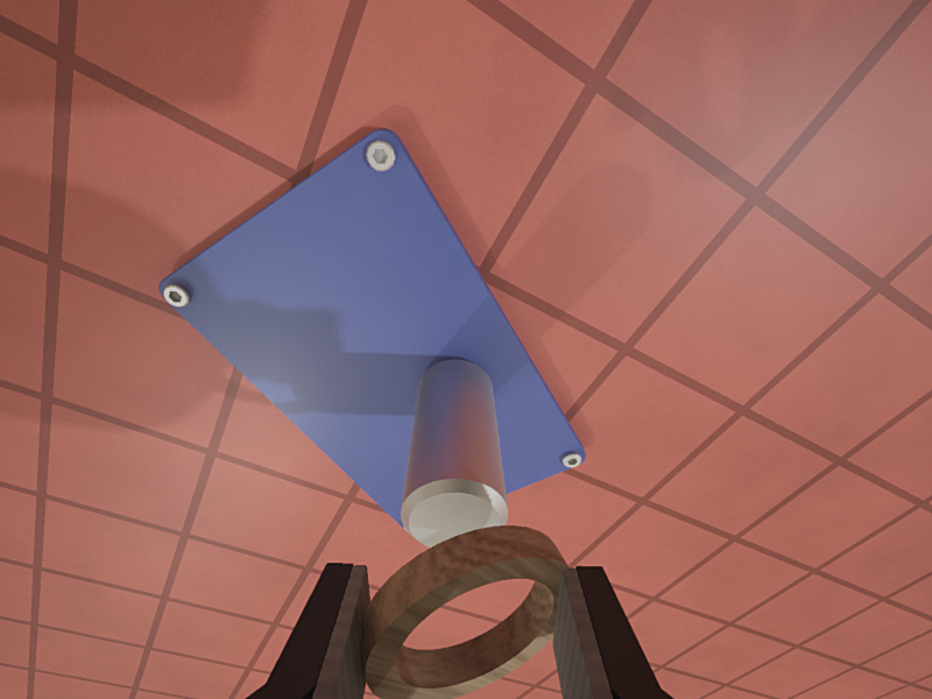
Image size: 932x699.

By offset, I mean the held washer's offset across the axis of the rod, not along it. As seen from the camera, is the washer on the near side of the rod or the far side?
near

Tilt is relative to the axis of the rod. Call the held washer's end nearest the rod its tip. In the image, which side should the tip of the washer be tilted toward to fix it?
Right

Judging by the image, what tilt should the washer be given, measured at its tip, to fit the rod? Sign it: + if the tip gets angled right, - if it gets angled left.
19°

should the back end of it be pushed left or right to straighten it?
left

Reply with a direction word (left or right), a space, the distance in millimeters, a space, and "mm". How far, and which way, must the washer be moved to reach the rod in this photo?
left 2 mm

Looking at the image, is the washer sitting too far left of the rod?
No
